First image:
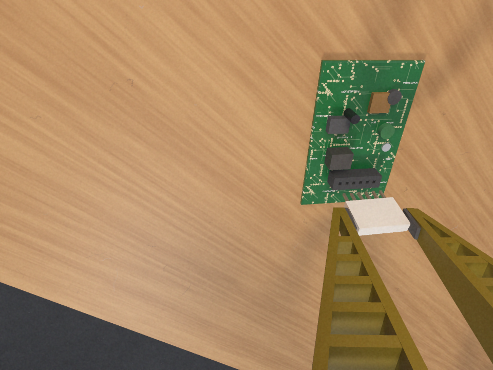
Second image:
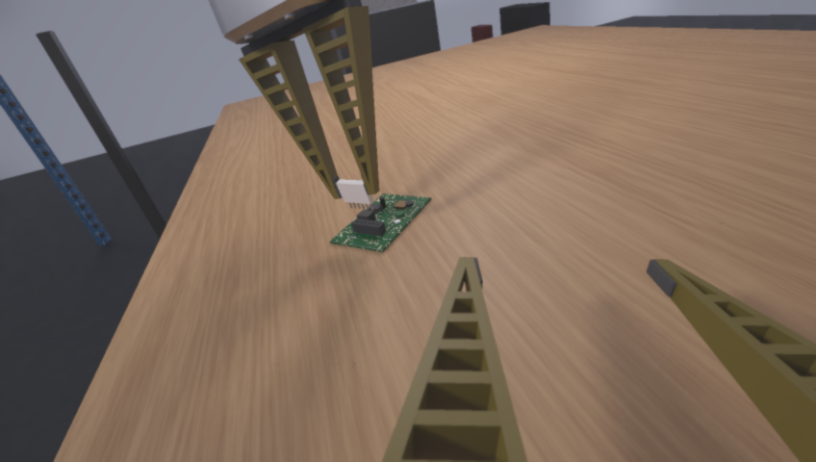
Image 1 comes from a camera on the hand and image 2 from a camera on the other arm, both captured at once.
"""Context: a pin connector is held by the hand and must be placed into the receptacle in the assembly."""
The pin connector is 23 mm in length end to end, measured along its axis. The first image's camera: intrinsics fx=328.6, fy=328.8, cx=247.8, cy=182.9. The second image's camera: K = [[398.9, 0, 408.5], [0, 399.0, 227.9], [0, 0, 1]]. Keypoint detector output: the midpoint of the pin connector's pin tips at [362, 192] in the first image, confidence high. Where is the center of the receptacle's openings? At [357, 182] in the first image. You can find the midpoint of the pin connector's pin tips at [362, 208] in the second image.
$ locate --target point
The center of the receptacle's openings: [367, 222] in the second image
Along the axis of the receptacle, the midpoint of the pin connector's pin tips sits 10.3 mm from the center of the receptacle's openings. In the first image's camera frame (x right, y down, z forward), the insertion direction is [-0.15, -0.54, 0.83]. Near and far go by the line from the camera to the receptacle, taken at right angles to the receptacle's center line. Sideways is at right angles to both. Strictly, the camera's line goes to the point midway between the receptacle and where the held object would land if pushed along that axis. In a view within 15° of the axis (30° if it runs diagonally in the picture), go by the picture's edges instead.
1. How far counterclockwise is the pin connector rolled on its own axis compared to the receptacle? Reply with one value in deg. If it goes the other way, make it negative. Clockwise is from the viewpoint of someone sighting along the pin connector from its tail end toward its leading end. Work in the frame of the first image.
+1.5
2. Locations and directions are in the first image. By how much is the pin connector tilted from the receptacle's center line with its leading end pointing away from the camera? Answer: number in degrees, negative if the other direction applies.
-6.2
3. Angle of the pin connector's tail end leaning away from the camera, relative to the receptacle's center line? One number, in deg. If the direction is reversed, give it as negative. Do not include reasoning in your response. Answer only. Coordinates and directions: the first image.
+6.2
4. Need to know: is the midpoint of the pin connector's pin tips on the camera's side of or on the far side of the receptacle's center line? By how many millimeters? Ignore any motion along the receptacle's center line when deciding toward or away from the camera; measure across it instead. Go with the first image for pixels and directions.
Camera's side, 3 mm
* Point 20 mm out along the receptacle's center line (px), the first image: [376, 207]
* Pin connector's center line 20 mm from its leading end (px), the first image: [381, 225]
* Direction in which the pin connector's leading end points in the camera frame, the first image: [-0.14, -0.66, 0.74]
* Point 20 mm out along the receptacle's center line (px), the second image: [360, 197]
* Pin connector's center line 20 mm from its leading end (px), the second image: [352, 184]
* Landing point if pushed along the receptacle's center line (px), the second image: [365, 221]
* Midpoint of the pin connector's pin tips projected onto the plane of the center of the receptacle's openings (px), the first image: [352, 180]
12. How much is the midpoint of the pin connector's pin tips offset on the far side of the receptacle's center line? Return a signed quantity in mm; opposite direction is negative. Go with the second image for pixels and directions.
+3
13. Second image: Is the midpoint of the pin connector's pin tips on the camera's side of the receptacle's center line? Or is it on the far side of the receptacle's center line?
Far side
